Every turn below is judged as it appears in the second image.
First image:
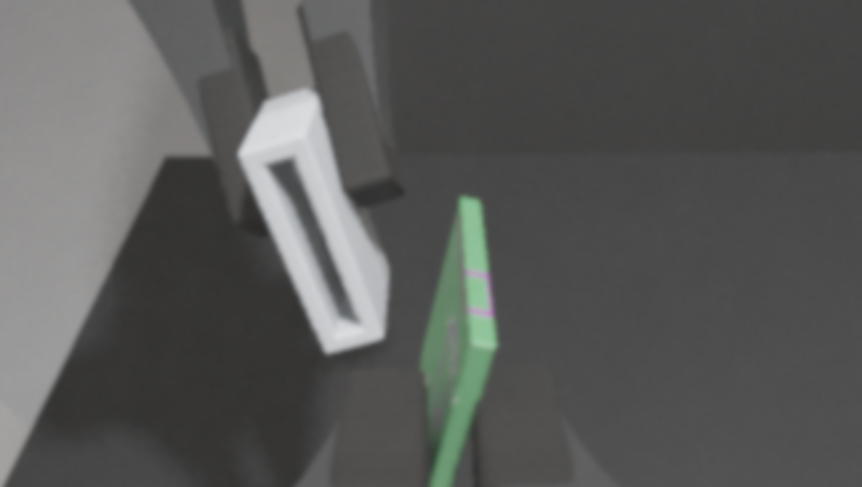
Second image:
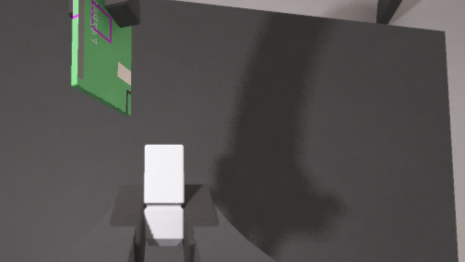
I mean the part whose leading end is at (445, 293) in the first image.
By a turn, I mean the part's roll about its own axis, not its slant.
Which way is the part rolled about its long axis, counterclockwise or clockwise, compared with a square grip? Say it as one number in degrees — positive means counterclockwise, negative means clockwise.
14.7
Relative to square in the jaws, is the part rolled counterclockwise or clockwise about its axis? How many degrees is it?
counterclockwise, 14.7°
